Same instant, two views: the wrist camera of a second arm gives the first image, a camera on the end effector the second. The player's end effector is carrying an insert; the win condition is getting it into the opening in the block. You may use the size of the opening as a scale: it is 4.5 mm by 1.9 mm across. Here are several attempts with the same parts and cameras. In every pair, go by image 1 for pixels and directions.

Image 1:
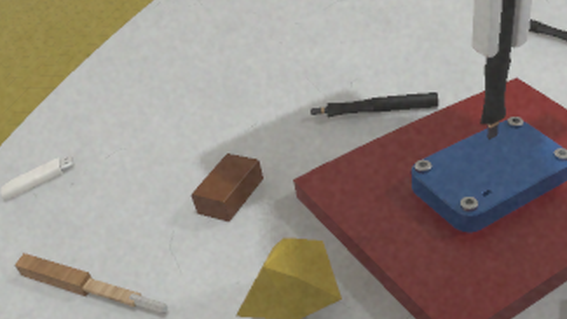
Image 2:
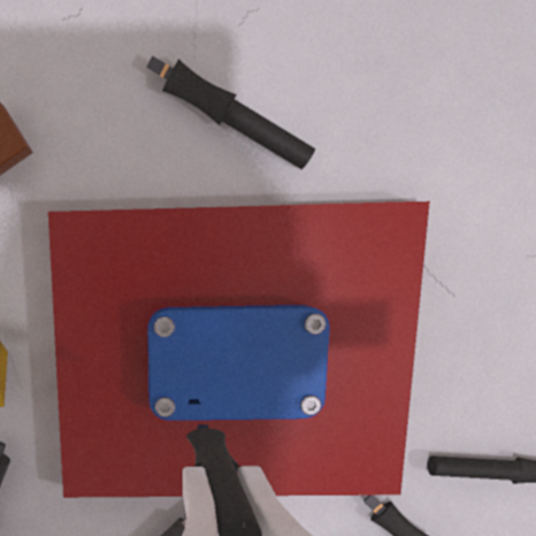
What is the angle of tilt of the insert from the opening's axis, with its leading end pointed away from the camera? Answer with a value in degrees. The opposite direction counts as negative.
0
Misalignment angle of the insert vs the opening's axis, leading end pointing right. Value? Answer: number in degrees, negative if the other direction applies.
0
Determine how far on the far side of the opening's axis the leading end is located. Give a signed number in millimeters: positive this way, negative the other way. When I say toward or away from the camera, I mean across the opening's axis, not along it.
0.0
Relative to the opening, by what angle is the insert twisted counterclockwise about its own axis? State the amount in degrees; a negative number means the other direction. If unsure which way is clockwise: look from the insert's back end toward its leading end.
0
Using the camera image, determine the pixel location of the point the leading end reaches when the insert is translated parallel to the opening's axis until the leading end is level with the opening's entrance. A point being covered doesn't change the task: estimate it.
(487, 192)

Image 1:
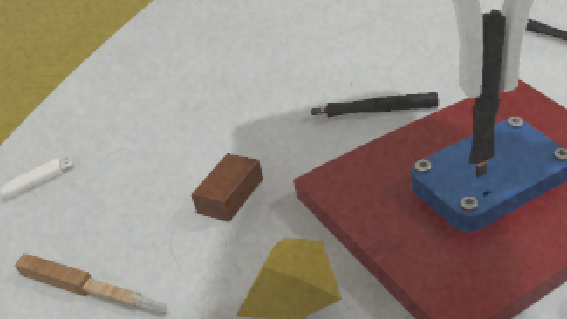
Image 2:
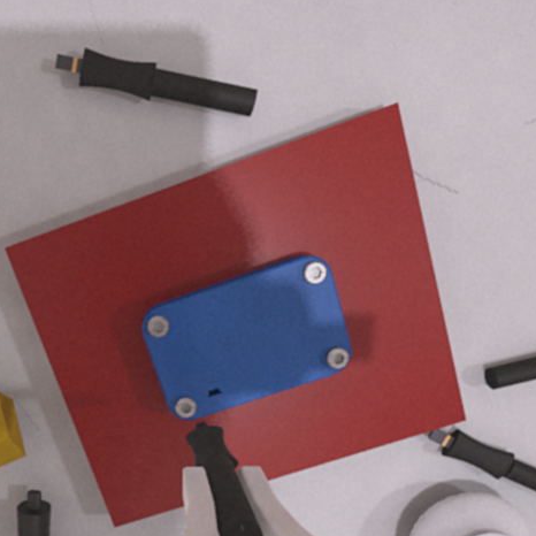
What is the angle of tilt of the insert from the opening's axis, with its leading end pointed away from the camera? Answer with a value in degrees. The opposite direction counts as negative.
0
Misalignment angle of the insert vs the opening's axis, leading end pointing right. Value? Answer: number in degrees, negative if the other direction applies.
0
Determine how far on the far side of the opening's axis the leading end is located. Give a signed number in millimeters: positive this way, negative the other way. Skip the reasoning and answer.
-7.7
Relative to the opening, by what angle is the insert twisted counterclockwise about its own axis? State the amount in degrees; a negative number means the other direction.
-4
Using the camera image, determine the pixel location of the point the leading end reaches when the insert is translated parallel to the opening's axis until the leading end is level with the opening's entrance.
(478, 205)

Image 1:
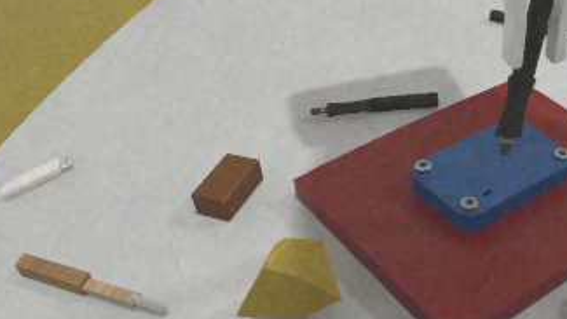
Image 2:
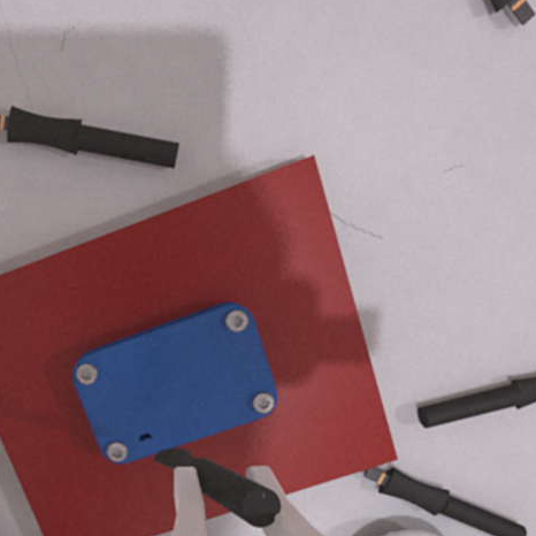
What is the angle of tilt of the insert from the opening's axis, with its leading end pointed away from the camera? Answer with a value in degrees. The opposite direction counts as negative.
-17
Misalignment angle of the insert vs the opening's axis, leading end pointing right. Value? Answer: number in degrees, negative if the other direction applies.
-8
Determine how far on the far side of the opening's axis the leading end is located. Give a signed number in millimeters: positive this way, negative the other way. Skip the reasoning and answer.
3.5
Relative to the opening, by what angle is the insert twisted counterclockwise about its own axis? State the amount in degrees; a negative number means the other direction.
-19
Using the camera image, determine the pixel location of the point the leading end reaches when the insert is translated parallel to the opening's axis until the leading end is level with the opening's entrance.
(499, 187)

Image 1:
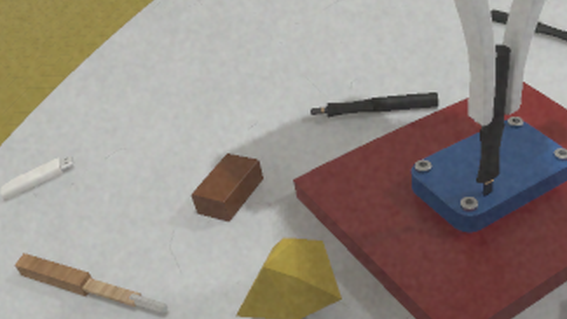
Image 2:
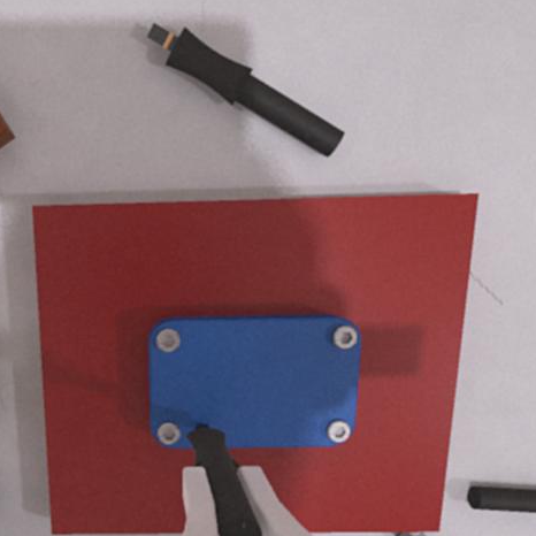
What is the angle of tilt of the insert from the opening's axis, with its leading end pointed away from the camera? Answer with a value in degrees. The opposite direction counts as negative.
0
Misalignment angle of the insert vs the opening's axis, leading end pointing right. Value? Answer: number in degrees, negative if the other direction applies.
0
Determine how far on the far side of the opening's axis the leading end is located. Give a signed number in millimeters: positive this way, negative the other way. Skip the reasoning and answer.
0.1
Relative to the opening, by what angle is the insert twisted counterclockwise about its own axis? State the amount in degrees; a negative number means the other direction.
0
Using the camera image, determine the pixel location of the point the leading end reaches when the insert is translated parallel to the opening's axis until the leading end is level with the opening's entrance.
(486, 192)
